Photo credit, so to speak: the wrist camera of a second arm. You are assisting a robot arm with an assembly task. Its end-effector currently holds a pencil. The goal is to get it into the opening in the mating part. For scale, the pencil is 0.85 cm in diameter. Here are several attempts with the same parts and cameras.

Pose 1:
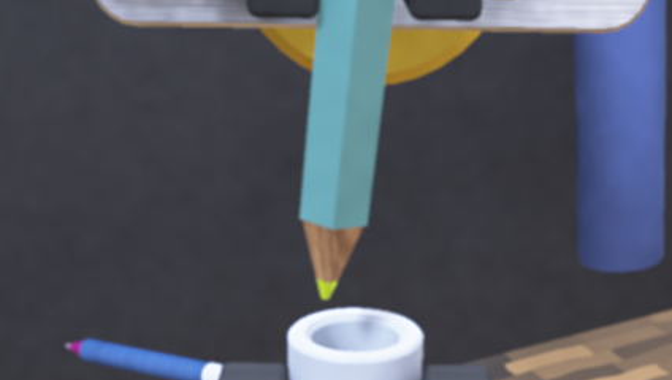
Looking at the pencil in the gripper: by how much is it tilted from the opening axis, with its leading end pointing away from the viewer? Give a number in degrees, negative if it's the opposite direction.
+6

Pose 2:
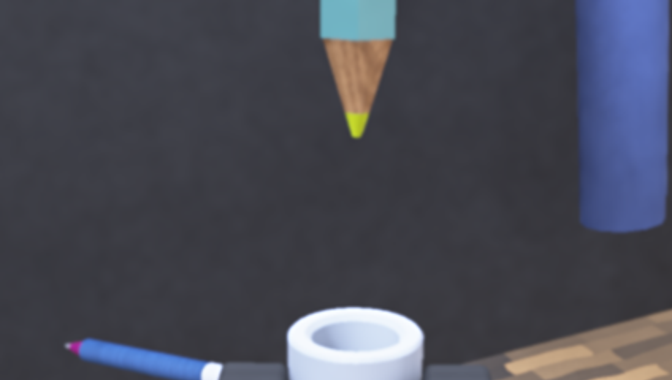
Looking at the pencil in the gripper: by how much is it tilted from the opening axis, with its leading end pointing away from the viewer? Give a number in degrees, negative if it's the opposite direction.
0

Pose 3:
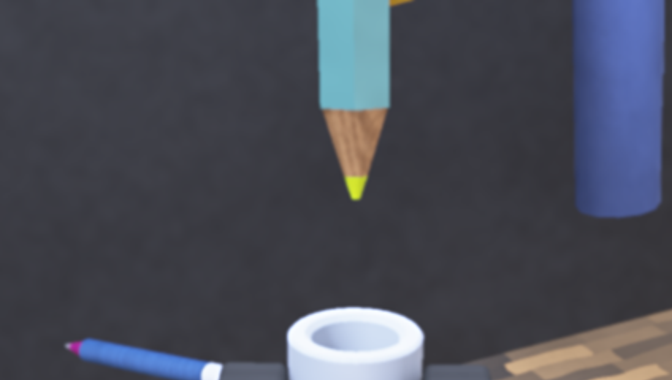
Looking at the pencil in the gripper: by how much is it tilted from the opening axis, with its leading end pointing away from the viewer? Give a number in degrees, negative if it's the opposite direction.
-3

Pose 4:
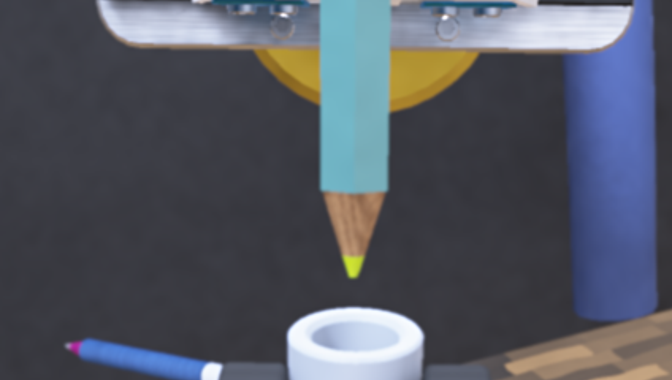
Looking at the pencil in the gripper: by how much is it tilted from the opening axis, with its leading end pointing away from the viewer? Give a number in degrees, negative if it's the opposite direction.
-6

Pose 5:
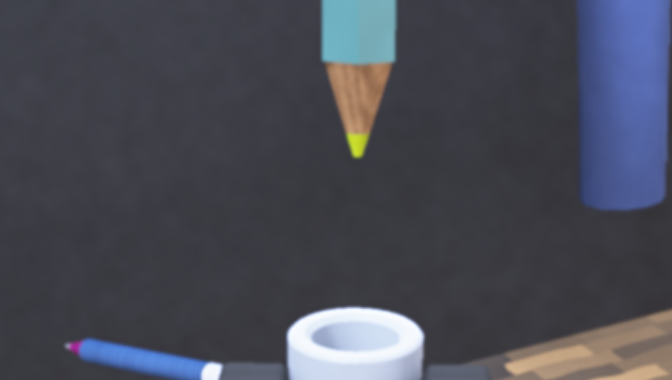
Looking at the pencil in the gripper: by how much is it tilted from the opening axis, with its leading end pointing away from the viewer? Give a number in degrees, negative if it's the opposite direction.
0

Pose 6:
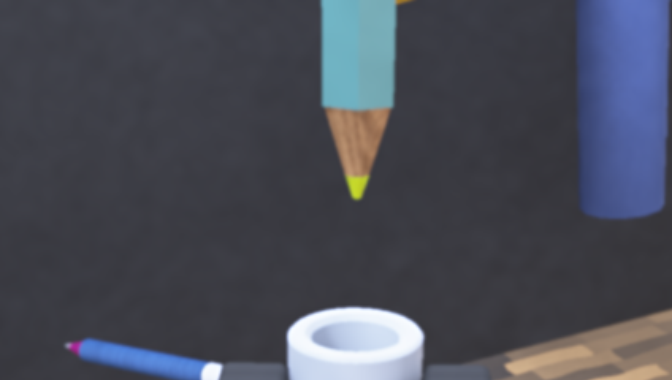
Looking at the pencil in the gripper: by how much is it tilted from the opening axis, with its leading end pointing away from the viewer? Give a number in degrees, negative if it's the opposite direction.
0

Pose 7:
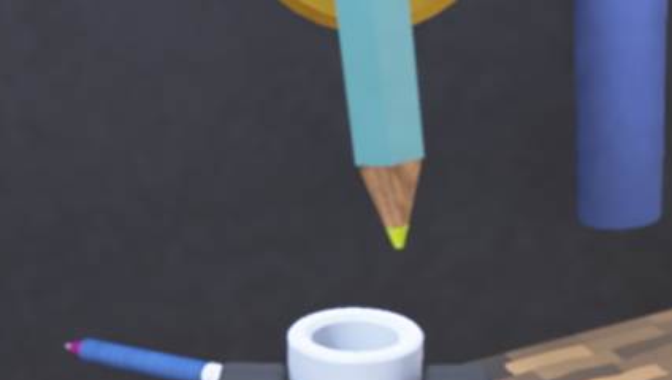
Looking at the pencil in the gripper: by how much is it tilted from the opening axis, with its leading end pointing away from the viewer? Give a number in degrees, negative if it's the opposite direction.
0

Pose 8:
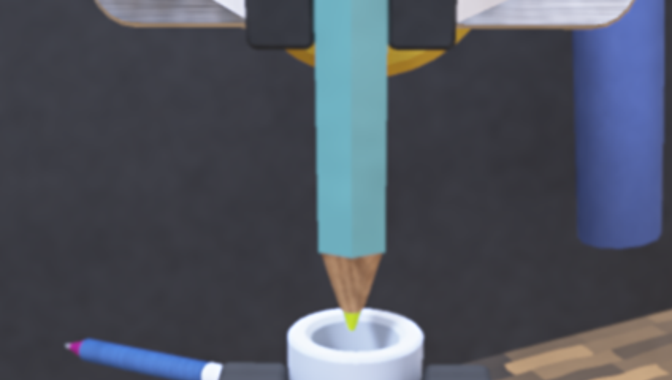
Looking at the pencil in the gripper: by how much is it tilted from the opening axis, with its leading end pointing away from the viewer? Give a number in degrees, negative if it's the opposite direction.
0
